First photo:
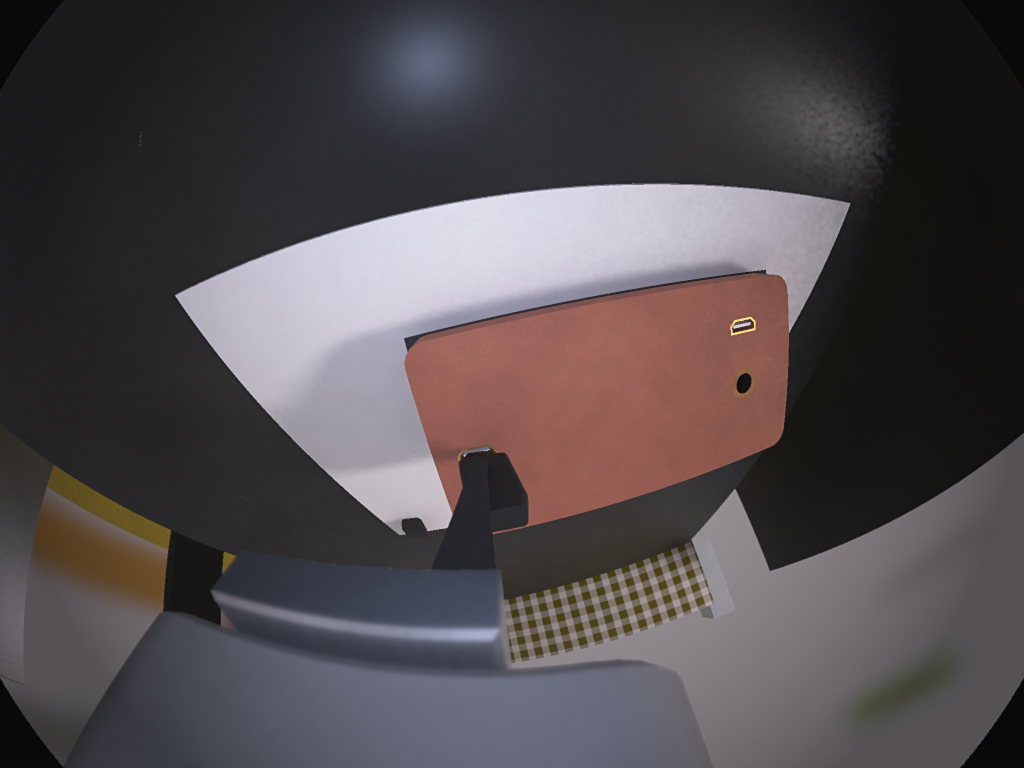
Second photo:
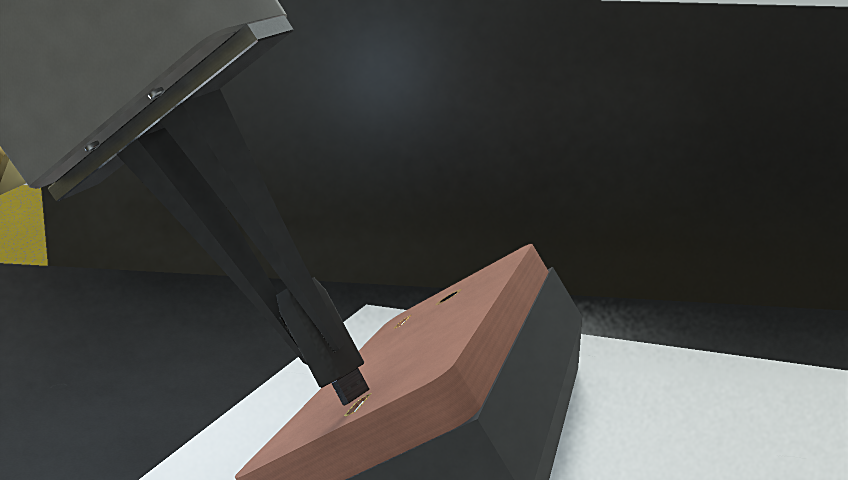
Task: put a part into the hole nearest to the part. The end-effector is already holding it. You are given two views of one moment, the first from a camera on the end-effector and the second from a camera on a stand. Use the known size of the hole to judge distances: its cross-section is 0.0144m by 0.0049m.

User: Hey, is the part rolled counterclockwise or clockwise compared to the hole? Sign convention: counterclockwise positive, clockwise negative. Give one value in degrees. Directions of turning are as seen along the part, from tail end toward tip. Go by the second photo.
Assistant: -9
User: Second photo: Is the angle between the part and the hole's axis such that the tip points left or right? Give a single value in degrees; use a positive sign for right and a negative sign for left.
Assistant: -4
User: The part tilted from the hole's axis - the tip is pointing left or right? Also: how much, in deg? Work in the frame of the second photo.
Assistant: 4 deg left
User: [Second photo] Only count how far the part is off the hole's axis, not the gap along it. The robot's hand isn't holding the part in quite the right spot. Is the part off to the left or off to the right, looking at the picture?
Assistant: It's off to the right.
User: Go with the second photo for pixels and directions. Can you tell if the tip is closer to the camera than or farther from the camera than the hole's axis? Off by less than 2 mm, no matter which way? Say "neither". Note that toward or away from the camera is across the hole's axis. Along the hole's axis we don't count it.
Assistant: neither
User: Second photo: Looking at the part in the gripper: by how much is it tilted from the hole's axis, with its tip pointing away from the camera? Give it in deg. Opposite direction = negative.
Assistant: -6
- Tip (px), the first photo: (480, 456)
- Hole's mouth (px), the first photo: (476, 454)
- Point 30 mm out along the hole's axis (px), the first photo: (478, 494)
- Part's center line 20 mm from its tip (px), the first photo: (488, 480)
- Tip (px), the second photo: (355, 398)
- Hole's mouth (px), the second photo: (357, 405)
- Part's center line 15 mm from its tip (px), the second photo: (335, 360)
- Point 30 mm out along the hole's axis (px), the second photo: (311, 332)
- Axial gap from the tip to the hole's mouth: 2.2 mm
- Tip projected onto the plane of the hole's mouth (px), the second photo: (358, 403)
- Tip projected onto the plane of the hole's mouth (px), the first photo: (480, 453)
